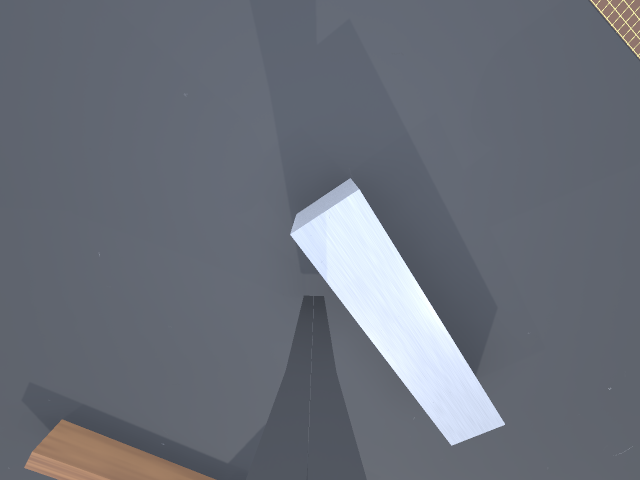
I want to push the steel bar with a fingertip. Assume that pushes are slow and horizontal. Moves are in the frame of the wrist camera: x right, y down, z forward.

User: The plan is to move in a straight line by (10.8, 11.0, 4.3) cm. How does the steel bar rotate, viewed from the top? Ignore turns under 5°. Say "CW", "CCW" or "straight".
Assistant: straight
